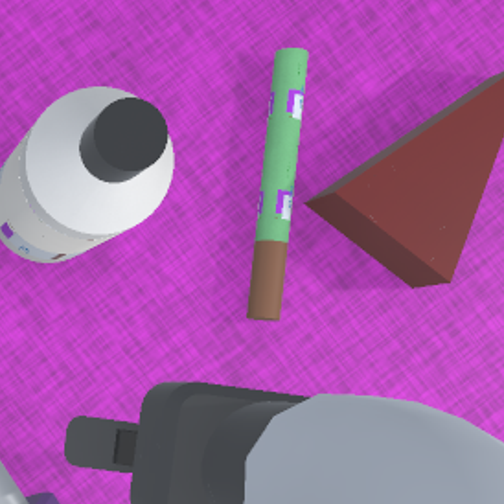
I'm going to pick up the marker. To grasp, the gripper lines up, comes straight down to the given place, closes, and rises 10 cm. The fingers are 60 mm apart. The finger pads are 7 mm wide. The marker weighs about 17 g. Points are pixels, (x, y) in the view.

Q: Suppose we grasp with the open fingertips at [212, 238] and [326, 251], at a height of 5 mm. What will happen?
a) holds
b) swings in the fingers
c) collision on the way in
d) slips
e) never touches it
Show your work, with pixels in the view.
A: Way in: clear.
The fingers overlap it by 11 mm from their tips.
Width at the pads: 15 mm
Once gripped, the pads press on it head-on.
Weight: about 17 g
Center of mass: [277, 186], 30 mm horizontally from the middle of where it's gripped
The pads can hold that.
Answer: a
